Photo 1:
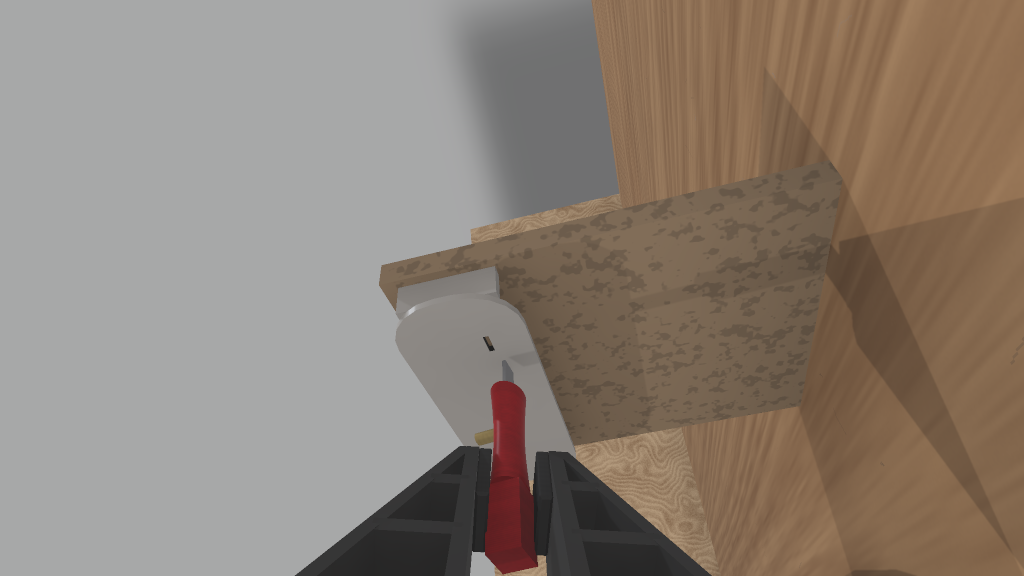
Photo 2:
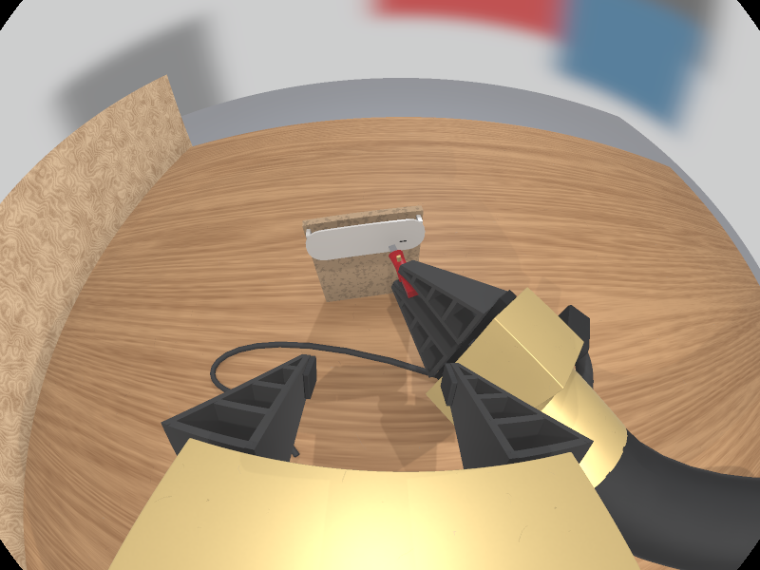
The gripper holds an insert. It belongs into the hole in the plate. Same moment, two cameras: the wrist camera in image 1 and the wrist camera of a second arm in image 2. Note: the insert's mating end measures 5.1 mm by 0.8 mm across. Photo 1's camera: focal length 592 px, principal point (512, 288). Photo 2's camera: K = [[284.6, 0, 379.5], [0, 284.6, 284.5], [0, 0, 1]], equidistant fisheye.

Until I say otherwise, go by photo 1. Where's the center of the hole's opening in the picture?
(489, 343)
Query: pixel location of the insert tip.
(507, 366)
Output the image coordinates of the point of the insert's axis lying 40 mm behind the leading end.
(511, 525)
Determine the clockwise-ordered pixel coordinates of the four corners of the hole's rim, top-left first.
(482, 337), (488, 336), (495, 350), (489, 351)
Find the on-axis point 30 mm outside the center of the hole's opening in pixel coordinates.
(493, 467)
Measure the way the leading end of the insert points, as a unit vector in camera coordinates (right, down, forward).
[-0.02, -0.63, 0.78]
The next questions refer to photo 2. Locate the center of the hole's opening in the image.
(402, 241)
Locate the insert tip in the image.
(391, 245)
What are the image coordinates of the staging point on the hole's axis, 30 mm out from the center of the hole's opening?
(411, 271)
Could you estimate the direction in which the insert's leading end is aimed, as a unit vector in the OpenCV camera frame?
[-0.28, -0.76, 0.59]
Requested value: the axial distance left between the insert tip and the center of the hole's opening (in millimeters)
1 mm
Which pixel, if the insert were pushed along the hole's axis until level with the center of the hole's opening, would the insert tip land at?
(391, 244)
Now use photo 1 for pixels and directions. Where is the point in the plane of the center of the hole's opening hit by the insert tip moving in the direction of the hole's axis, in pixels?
(507, 363)
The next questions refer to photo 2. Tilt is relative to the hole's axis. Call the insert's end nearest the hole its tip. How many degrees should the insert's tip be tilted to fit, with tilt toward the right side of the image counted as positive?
8.1°
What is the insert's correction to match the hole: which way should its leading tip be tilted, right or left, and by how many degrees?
Right, 8.1 degrees
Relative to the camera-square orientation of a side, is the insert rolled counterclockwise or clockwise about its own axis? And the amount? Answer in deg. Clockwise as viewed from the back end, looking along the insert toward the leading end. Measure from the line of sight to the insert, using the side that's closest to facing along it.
Unclear from this view: probably between 15.0 degrees clockwise and 35.0 degrees counterclockwise. A closer look or another angle would help.
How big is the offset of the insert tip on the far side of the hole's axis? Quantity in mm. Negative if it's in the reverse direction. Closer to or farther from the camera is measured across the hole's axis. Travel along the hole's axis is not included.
0
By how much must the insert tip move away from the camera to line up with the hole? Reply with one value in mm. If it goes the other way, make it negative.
0
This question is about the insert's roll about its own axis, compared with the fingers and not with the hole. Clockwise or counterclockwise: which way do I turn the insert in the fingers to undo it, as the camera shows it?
clockwise
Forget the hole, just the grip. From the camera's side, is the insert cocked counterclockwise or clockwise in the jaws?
counterclockwise
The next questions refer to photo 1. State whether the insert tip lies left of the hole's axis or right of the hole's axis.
right
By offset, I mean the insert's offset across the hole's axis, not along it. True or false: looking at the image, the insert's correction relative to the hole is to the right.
False
